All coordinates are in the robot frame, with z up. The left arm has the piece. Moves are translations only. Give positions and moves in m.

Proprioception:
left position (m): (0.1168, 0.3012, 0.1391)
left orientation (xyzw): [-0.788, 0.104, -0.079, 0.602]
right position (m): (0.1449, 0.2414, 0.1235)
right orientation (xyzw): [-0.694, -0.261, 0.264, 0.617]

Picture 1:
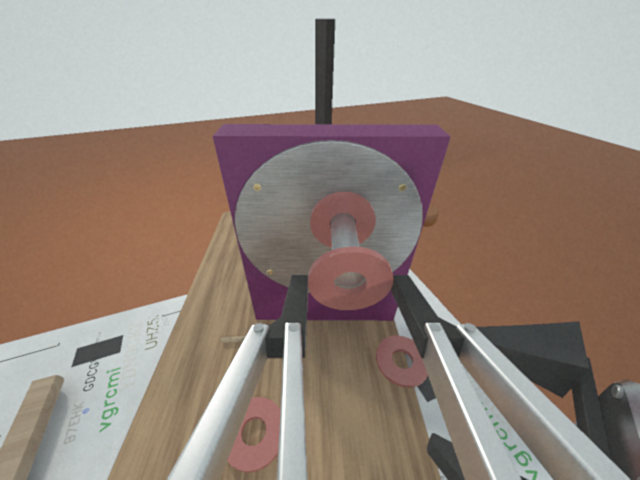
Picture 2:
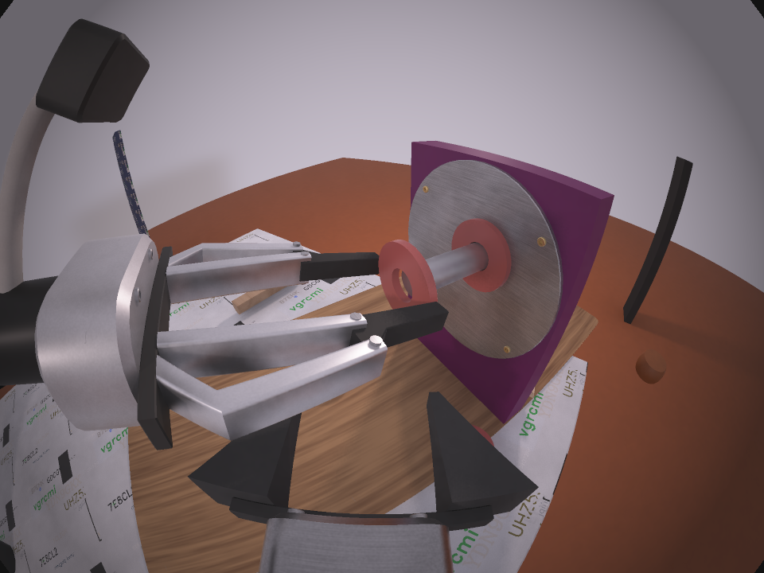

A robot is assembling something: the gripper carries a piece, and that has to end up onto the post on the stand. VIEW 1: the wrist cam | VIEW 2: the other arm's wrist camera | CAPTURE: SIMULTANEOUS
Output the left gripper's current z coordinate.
0.1391

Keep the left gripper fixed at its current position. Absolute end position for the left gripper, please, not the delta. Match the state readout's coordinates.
(0.1168, 0.3012, 0.1391)

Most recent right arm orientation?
[-0.694, -0.261, 0.264, 0.617]
